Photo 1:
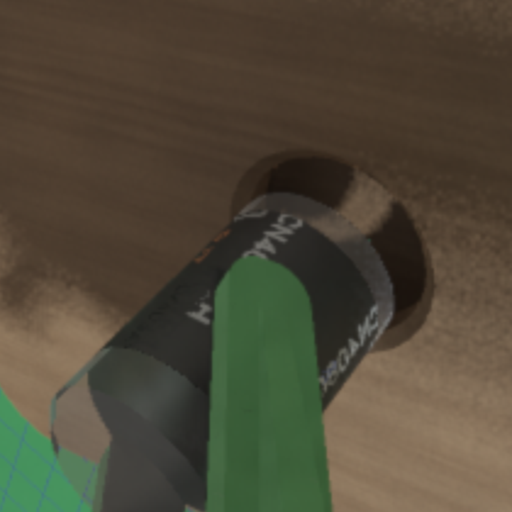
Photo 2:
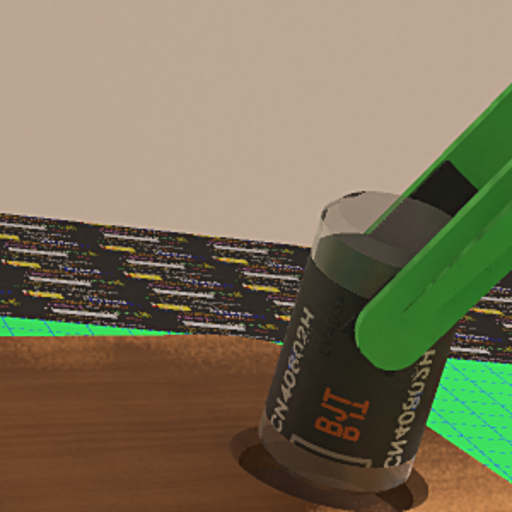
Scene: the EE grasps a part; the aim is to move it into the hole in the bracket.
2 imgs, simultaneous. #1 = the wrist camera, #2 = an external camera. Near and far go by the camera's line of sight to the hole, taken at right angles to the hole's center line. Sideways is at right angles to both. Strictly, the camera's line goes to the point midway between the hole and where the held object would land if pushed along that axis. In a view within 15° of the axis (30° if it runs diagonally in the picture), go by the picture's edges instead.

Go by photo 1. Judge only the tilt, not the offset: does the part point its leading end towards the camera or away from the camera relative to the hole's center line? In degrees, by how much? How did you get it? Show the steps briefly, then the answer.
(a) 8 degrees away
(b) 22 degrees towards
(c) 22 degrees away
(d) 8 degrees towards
If it were straight, the part would be seen about 44° from end-on
It's seen about 52° from end-on
Its back end leans 52 - 44 = 8° away from the camera, so its leading end points towards the camera
=> d
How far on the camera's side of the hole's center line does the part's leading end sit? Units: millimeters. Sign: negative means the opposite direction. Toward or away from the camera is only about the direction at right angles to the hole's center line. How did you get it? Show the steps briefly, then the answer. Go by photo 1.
Photo 1: leading end at (320, 260), hole at (326, 254)
Photo 2: leading end at (331, 458), hole at (329, 467)
Let g be the gap along the axis, d the offset away from photo 1's camera, and s the offset to the right in photo 1
s ≈ 0.0 mm
In photo 1 it looks 1.2 mm out along the axis: 0.69 g + 0.72 d = 1.2
In photo 2 it looks 1.4 mm out along the axis: 0.93 g - 0.35 d + 0.04 s = 1.4
Solving: g = 1.6 mm, d = 0.2 mm
=> -0.2
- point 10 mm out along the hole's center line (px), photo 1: (290, 293)
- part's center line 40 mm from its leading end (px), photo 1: (130, 477)
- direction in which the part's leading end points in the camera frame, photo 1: [0.56, -0.46, 0.69]
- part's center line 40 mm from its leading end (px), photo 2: (401, 232)
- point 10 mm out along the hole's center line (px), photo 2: (344, 408)
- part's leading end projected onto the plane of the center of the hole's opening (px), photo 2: (329, 467)
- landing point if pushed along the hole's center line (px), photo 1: (325, 254)
